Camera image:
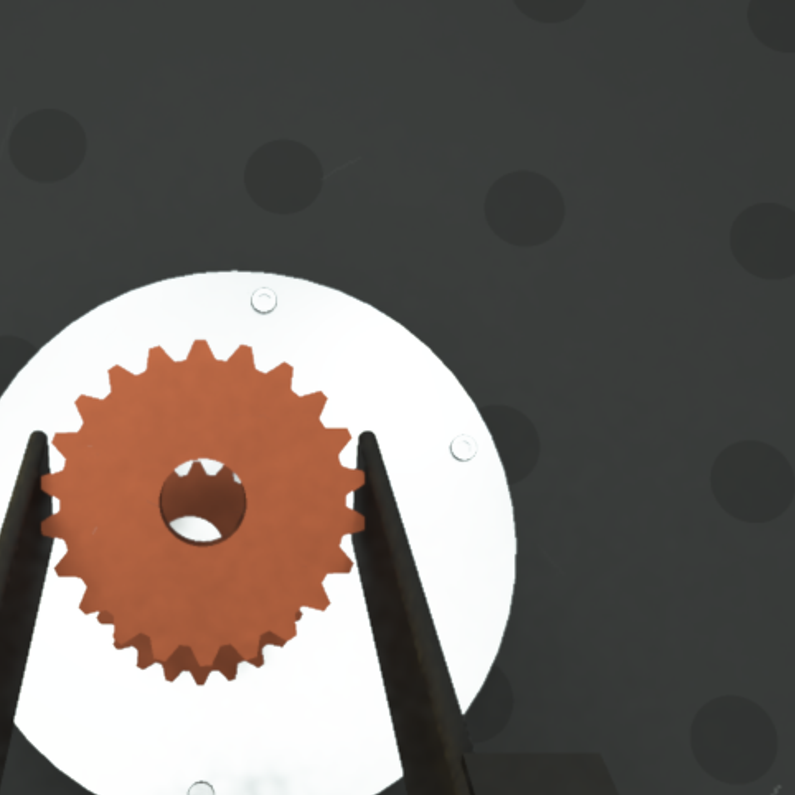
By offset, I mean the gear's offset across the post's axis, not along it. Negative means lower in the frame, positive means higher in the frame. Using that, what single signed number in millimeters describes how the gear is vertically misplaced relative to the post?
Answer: +6.9 mm
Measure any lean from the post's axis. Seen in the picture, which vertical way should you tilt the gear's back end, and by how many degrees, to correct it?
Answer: Up, 11°
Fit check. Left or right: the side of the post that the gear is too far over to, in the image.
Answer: Right
